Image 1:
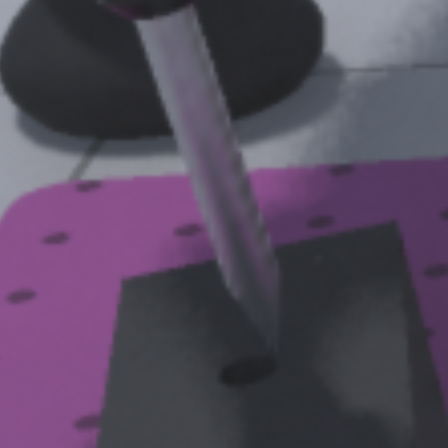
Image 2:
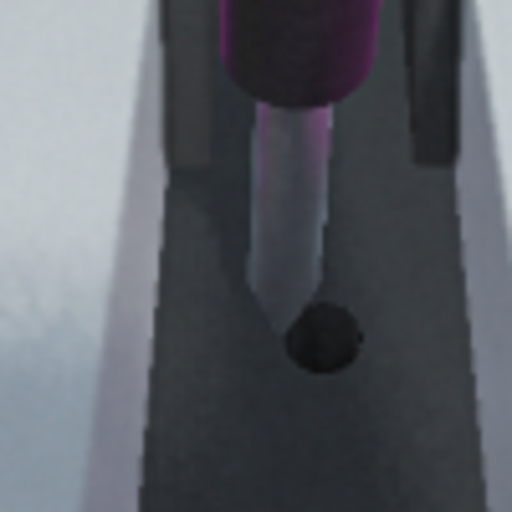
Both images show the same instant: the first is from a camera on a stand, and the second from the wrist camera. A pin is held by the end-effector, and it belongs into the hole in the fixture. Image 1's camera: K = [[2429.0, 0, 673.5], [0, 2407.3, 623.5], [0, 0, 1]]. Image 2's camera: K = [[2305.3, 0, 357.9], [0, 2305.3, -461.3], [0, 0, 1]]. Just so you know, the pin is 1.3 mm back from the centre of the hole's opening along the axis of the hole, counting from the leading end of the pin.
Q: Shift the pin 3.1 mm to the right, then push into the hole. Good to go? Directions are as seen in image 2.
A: No. Swing the pin's tail end 2.2° to the left and 2.5° away from the viewer, pivoting on its tip. Then make that move, and push it straight in.
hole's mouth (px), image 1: (248, 370)
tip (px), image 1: (277, 351)
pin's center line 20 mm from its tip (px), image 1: (210, 151)
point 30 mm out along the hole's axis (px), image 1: (154, 67)
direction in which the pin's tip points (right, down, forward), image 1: [0.21, 0.83, 0.51]
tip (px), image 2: (280, 331)
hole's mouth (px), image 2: (323, 338)
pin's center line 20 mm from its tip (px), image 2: (289, 178)
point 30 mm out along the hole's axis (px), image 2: (325, 84)
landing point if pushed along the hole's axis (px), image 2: (280, 341)
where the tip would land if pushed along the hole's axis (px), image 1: (281, 362)
